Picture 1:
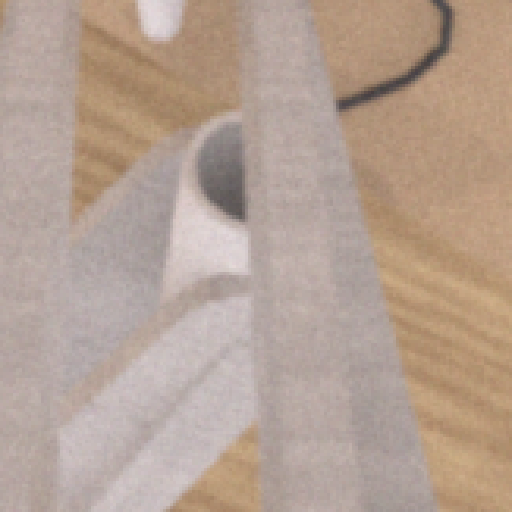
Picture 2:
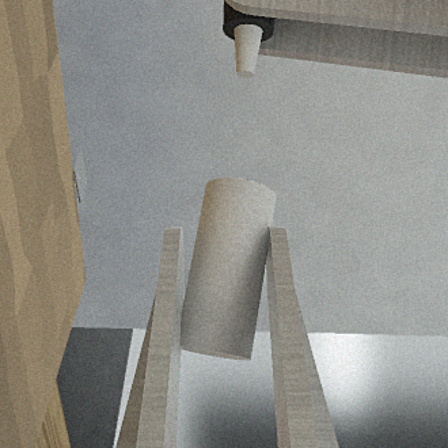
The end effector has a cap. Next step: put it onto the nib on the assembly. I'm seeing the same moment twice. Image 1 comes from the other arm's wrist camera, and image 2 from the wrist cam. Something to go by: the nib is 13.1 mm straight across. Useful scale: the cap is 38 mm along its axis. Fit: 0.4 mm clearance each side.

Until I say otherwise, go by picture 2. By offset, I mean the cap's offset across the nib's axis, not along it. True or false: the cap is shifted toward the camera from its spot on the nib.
False

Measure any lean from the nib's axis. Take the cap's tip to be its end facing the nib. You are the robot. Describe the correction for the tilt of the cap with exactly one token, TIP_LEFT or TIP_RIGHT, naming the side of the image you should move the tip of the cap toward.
TIP_LEFT

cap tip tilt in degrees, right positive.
6

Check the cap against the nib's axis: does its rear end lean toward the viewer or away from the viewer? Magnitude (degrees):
5° toward

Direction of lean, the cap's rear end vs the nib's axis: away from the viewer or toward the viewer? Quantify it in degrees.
5° toward
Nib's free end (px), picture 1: (161, 25)
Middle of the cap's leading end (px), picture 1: (255, 170)
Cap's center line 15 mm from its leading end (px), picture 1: (239, 239)
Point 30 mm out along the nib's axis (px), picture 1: (163, 203)
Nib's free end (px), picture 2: (245, 74)
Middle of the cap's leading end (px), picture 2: (241, 190)
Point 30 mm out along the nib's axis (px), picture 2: (236, 203)
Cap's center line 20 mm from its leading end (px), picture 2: (226, 273)
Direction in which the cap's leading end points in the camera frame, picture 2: [0.17, -0.94, 0.29]
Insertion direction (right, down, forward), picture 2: [0.07, -0.97, 0.21]
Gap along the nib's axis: 24.4 mm
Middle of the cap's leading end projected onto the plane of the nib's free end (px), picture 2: (247, 92)
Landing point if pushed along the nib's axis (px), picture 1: (262, 23)
